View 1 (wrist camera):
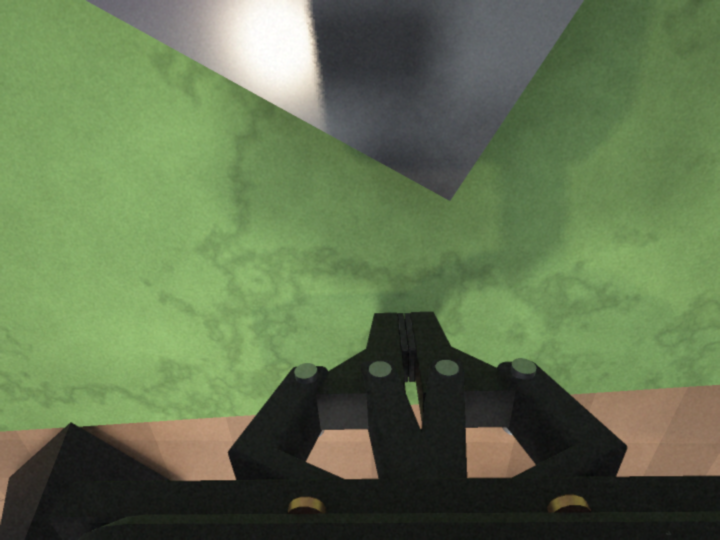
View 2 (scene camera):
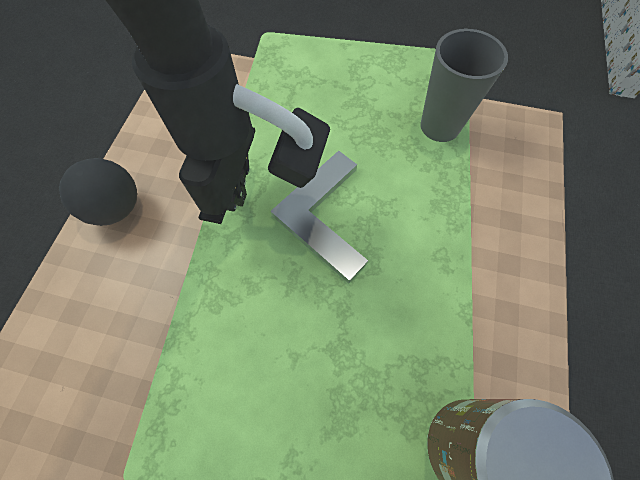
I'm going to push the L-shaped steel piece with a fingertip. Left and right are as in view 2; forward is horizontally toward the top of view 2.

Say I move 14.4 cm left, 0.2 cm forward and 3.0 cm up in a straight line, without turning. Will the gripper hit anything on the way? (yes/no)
yes
